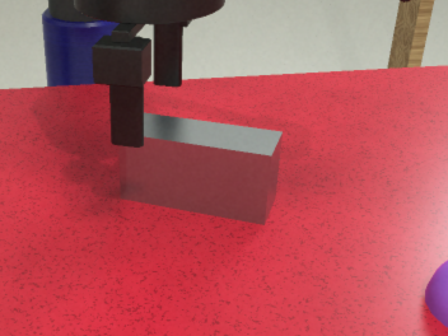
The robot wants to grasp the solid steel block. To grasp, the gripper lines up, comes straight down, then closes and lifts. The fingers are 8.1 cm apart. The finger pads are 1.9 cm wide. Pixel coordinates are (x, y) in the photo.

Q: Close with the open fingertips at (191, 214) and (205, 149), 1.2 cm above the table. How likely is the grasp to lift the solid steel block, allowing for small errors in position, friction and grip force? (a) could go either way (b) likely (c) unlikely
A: b
